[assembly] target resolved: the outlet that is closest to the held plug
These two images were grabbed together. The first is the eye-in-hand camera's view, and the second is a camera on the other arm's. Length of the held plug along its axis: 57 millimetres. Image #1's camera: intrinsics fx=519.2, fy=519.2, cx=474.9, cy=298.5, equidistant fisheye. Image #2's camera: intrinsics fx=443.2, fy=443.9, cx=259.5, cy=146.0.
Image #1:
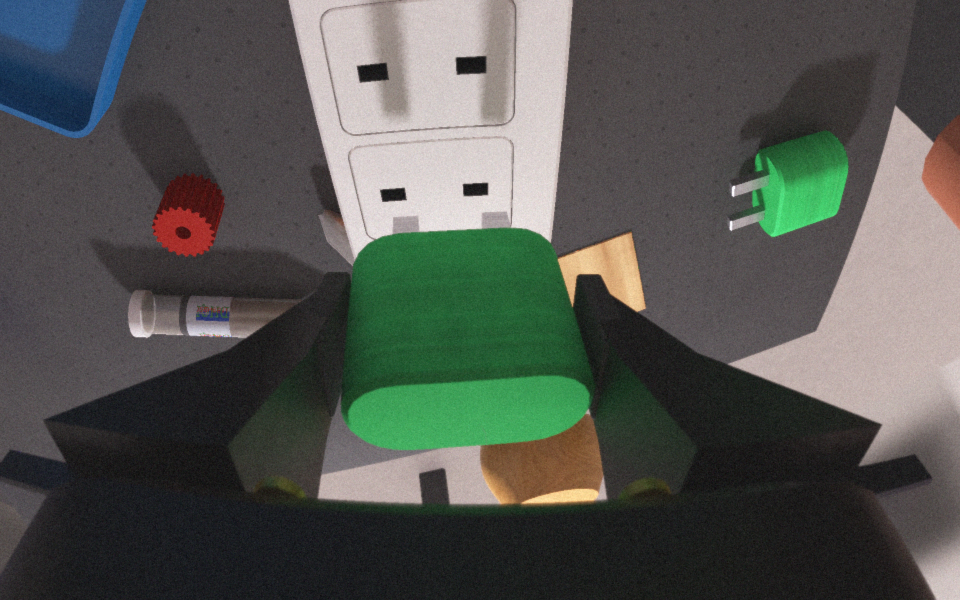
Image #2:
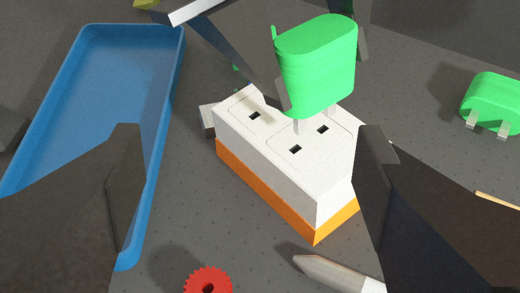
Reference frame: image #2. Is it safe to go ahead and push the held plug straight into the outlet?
Not yet. Swing the held plug's rear end 6 degrees towards the camera, pivoting on its tip. Twist it 3 degrees counterclockwise, as seen from its rear end. Shift the held plug 3.0 mm left and 2.7 mm towards the camera. Then push it straight in.
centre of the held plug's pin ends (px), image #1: (450, 219)
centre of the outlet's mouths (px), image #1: (434, 192)
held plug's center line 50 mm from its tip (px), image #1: (466, 384)
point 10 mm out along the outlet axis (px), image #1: (434, 217)
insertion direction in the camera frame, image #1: [-0.05, -0.78, 0.62]
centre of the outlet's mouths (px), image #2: (309, 139)
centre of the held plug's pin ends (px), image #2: (315, 123)
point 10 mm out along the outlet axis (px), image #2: (309, 127)
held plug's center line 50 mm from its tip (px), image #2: (315, 45)
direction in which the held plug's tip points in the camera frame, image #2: [0.09, 0.71, 0.69]
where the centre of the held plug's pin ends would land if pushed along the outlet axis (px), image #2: (314, 135)
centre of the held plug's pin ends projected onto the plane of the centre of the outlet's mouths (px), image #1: (449, 191)
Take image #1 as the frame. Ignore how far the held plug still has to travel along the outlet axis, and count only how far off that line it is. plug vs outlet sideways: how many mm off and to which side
4.0 mm, right
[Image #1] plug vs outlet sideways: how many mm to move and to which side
4.0 mm, left
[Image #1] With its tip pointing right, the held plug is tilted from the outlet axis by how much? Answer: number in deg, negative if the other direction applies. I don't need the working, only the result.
-2
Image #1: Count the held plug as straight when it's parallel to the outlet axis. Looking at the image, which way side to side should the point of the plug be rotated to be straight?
Right
